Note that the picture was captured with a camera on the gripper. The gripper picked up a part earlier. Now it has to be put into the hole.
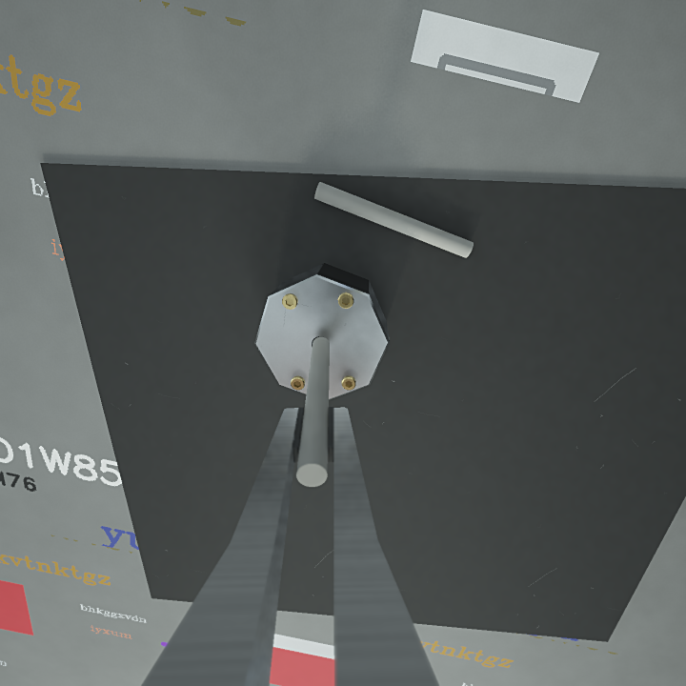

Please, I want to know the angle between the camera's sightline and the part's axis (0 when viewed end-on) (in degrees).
25.3°
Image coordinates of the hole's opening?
(320, 344)
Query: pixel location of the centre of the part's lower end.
(321, 344)
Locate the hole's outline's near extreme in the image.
(323, 336)
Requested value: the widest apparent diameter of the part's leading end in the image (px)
17 px
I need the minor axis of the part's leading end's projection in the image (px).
16 px
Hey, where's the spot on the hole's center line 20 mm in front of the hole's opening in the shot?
(314, 364)
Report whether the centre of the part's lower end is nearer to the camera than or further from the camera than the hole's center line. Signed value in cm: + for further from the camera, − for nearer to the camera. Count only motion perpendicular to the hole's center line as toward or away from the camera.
-0.3
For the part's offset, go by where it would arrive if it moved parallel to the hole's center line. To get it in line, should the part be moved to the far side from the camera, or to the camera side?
To the far side from the camera, 3 mm.
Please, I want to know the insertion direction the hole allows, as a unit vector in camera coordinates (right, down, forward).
[0.06, -0.38, 0.92]
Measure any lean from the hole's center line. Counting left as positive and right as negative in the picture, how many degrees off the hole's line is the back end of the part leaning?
-5.7°
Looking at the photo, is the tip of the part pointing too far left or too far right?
It's pointing too far left.
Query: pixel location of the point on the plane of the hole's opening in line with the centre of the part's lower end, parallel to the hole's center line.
(322, 340)
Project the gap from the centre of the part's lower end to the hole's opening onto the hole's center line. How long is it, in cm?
0.5 cm
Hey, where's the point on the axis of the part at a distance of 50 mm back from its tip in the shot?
(316, 414)
